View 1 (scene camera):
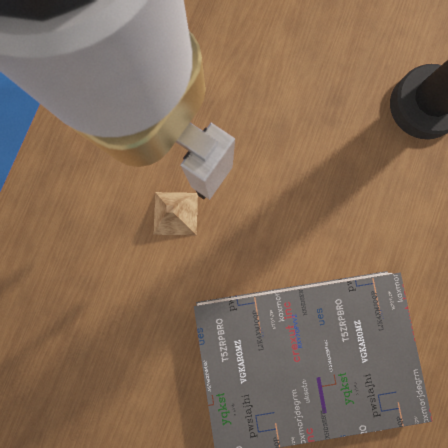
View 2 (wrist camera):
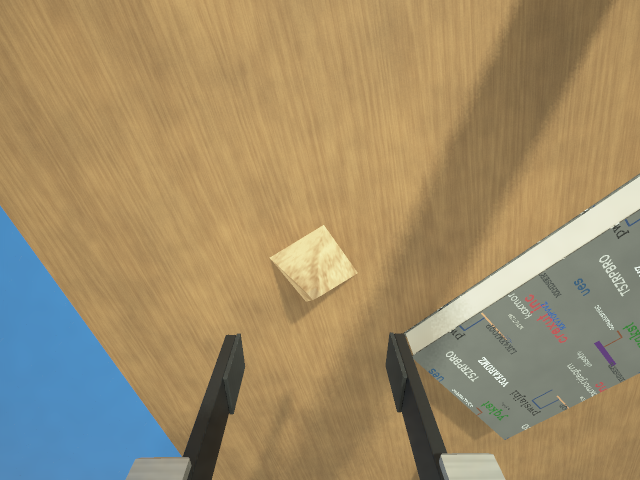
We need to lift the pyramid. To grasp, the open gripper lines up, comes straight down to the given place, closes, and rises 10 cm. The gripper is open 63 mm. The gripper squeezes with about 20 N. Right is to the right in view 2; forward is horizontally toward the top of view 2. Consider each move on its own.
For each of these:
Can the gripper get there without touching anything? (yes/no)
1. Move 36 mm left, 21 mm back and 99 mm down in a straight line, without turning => no
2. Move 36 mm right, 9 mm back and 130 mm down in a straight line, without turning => no
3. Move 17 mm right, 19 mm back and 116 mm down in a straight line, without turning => no
